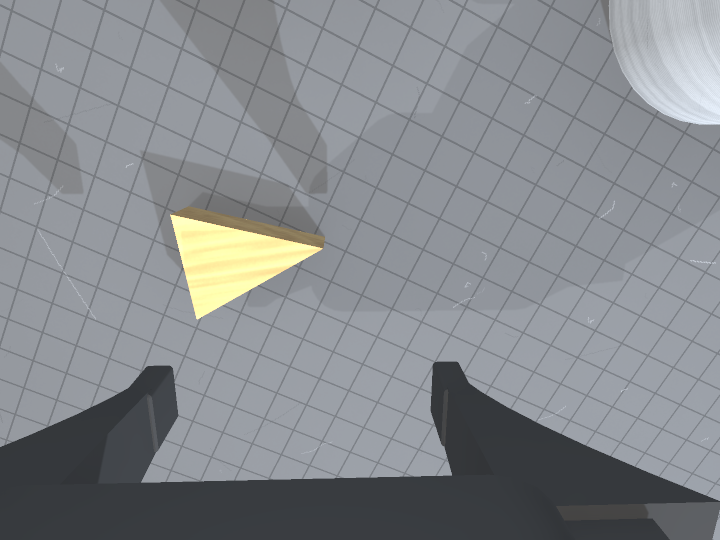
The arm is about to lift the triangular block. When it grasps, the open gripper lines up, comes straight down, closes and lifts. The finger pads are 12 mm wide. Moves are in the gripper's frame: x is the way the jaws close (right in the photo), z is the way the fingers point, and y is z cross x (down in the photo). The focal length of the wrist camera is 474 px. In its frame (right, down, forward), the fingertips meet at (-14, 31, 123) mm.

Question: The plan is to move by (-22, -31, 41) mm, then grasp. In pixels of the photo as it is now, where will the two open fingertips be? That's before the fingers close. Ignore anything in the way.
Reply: (140, 240) and (346, 239)

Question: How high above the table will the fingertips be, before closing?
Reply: 11 mm

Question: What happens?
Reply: It's held firmly, and lifts cleanly.

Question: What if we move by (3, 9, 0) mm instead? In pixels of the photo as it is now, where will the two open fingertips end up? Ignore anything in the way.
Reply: (189, 422) and (439, 417)

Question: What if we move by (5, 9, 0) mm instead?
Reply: (198, 422) and (447, 417)
